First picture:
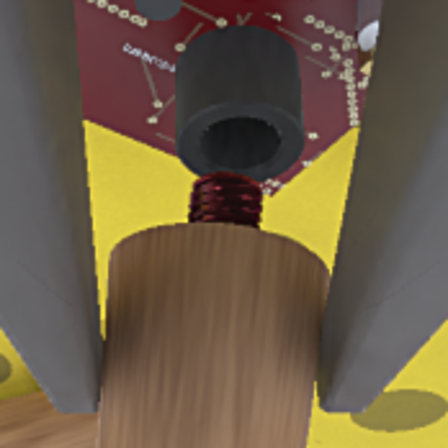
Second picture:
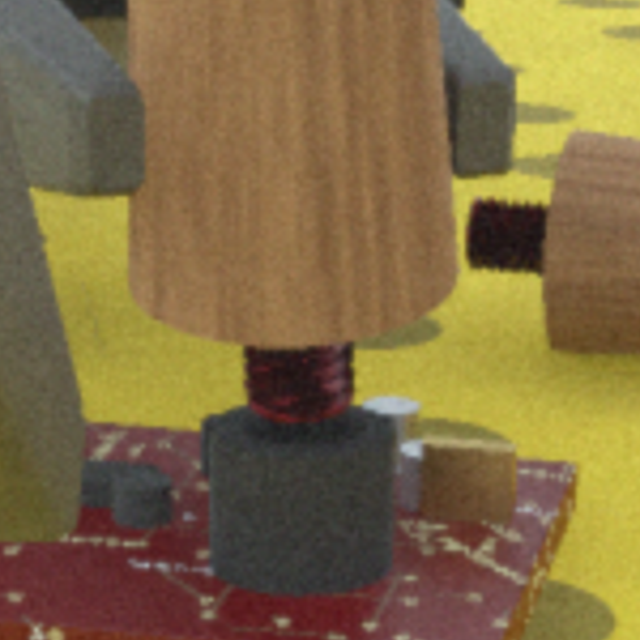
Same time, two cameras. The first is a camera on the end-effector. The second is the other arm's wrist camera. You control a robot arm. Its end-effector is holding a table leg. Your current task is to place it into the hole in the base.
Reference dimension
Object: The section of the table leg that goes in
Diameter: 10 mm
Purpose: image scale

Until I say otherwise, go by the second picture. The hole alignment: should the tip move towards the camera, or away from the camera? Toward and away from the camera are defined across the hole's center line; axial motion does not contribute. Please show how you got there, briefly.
The second picture: tip at (300, 398), hole at (302, 424)
The first picture: tip at (227, 188), hole at (240, 147)
Let g be the gap along the axis, d the offset away from the second picture's camera, and s the offset to the right in the second picture
s ≈ -0.2 mm
In the second picture it looks 2.3 mm out along the axis: 0.95 g + 0.3 d = 2.3
In the first picture it looks 5.4 mm out along the axis: 0.77 g - 0.59 d + 0.26 s = 5.4
Solving: g = 3.8 mm, d = -4.3 mm
So: away
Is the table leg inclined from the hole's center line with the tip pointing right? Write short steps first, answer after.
Tip at (300, 398)
30 mm back along its center line: (286, 79)
If it were straight, that would be at (304, 62)
The difference has a component of 17.7 px left
At about 11.94 px/mm, that's 17.7 / 11.94 = 1.5 mm
Its tail end leans asin(1.5 / 30) = 3° that way, so its tip points right
So: yes
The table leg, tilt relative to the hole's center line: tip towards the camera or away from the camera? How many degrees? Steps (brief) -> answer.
If it were straight, the table leg would be seen about 73° from end-on
It's seen about 62° from end-on
Its tail end leans 73 - 62 = 11° towards the camera, so its tip points away from the camera
So: 11 deg away
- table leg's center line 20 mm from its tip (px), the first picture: (213, 328)
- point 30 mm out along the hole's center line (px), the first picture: (248, 344)
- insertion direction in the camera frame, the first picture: [0.00, -0.88, 0.48]
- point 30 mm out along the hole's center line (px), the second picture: (306, 97)
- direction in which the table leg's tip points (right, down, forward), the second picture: [0.00, 0.88, 0.48]
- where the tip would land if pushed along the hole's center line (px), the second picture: (299, 439)
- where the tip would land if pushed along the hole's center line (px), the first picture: (226, 166)
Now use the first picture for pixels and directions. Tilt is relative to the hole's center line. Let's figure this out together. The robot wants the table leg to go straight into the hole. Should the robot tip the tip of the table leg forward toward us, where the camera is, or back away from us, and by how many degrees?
Back away from us, 9 degrees.
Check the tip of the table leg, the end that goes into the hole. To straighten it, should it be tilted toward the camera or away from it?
Away from it
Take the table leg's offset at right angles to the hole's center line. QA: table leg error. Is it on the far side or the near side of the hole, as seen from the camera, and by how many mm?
Far side, 3.8 mm
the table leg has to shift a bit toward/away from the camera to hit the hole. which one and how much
toward, 3.8 mm
